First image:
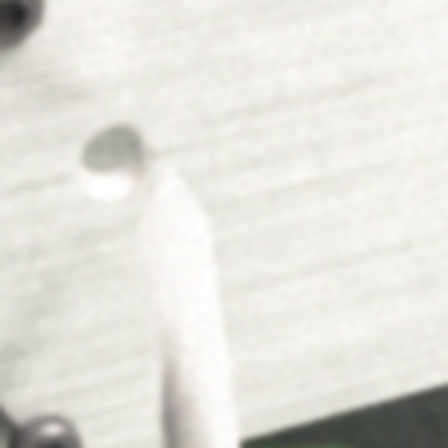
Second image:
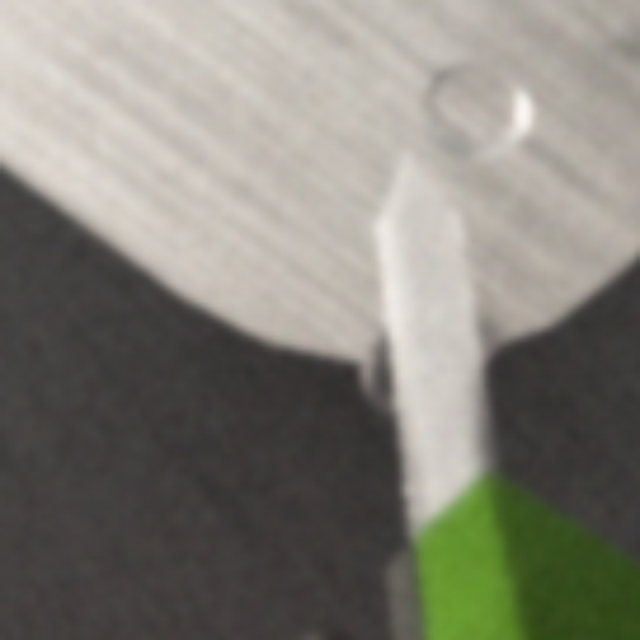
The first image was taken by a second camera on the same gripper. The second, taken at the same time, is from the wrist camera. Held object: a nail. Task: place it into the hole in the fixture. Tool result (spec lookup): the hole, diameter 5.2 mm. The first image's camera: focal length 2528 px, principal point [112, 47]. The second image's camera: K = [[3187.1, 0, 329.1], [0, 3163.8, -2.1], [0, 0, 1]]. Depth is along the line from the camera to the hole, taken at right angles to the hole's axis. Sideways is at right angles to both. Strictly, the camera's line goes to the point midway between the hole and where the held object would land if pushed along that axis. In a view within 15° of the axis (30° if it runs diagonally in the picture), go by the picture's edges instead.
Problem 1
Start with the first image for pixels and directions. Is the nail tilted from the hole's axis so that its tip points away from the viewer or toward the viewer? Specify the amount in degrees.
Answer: 8° away

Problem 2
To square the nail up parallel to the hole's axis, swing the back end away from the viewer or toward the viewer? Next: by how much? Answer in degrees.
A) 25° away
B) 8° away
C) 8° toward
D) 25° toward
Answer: B

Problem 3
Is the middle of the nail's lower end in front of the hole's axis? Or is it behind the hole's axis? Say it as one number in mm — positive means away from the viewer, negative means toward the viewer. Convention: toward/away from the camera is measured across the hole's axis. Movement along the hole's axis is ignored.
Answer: -1.5

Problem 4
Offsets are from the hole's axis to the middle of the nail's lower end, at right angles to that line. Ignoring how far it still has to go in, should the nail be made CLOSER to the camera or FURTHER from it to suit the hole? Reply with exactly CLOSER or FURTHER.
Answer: FURTHER

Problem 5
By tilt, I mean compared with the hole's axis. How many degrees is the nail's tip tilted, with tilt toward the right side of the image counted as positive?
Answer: 14°

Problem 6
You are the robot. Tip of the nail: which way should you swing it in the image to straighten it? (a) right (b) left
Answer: b

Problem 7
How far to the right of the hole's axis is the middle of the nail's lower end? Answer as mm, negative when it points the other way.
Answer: +2.8

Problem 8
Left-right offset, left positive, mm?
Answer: -2.8 mm
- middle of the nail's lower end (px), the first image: [166, 171]
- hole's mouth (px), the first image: [116, 160]
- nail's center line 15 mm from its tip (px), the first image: [181, 298]
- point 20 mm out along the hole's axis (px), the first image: [208, 320]
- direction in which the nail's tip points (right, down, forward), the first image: [-0.05, -0.53, 0.84]
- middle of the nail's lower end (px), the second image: [411, 158]
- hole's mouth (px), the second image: [475, 111]
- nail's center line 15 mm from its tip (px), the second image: [431, 315]
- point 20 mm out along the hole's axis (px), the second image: [435, 256]
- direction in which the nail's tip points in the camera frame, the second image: [-0.05, -0.53, 0.84]
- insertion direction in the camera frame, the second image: [0.15, -0.36, 0.92]
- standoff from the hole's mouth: 5.9 mm
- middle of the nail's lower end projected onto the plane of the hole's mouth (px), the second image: [423, 118]
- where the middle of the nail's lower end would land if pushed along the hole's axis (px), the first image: [140, 128]

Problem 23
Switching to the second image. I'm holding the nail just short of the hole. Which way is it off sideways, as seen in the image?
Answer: Left.

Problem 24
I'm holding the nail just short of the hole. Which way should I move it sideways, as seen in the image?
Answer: Right.

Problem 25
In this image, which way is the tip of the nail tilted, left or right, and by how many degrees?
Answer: Left, 14 degrees

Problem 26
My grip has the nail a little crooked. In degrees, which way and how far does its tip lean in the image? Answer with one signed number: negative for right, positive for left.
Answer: 14°
